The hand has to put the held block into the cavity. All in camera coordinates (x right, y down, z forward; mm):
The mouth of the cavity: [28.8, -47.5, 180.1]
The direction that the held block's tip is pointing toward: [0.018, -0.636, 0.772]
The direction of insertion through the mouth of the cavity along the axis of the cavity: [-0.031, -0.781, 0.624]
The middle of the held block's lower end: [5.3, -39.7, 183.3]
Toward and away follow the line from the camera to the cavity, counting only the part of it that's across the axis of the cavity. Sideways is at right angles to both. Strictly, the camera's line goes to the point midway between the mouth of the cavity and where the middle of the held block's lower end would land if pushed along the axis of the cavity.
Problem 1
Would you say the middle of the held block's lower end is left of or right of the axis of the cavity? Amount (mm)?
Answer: 24.6 mm left

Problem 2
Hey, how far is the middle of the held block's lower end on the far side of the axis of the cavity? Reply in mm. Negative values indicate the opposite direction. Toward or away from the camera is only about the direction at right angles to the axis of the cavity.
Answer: 2.8

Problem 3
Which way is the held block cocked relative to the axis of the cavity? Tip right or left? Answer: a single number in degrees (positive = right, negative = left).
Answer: 1

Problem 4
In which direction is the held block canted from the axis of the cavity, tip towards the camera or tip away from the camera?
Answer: Away
